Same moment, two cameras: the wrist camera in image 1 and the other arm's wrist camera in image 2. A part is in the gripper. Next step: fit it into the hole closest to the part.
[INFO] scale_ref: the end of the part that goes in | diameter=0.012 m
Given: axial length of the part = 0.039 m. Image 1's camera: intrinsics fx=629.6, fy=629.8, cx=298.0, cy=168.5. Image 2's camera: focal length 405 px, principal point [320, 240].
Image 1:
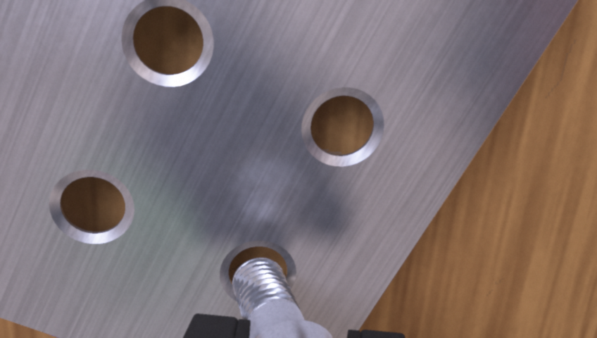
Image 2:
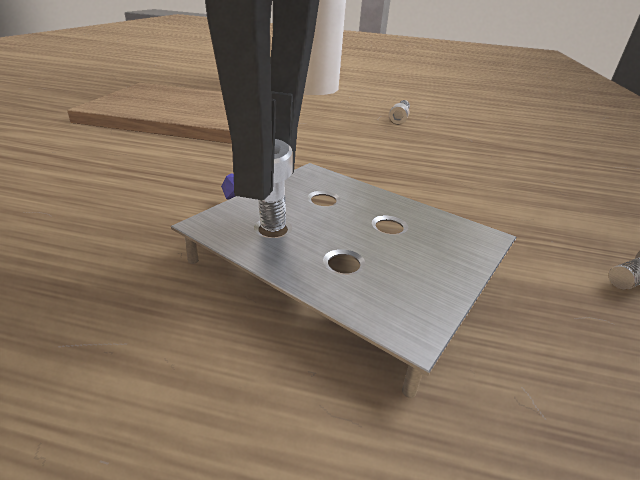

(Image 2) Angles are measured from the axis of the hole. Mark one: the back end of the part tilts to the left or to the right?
left
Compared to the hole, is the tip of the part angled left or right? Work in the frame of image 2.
Right.
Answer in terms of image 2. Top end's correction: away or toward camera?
away
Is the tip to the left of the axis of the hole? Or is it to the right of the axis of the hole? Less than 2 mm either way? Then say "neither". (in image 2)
neither
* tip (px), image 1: [257, 279]
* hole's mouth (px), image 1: [258, 274]
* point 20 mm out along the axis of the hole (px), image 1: [262, 328]
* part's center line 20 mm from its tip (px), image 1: [278, 333]
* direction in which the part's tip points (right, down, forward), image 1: [-0.26, -0.38, 0.89]
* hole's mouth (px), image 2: [273, 227]
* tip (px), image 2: [273, 223]
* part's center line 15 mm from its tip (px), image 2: [271, 197]
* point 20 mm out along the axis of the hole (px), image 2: [273, 188]
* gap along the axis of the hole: 2.1 mm
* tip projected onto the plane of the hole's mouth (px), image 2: [273, 227]
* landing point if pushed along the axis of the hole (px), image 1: [257, 274]
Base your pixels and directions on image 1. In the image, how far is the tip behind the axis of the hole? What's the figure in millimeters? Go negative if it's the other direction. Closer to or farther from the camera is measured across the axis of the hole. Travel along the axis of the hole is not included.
0.0
